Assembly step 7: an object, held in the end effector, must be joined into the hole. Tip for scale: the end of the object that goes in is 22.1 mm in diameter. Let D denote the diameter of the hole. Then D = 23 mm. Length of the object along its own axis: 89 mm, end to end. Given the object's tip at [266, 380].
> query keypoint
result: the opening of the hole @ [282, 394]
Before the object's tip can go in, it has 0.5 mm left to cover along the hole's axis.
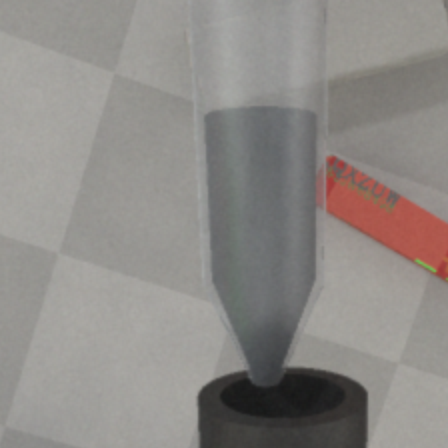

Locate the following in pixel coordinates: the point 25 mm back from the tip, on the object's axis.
[263, 254]
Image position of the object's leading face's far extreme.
[266, 373]
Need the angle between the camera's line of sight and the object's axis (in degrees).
63
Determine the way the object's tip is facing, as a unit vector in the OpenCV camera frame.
[0.01, 0.92, 0.40]
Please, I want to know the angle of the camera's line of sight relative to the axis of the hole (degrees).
69
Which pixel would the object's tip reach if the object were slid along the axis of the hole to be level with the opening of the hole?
[266, 382]
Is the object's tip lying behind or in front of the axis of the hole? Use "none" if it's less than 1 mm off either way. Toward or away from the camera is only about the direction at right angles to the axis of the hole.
behind
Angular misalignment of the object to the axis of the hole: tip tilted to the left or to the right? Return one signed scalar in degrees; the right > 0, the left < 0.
0
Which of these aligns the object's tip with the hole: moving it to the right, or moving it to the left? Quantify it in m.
0.003 m right
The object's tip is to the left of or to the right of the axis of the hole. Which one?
left
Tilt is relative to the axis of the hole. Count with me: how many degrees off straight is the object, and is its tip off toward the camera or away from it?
7 degrees, away from the camera.
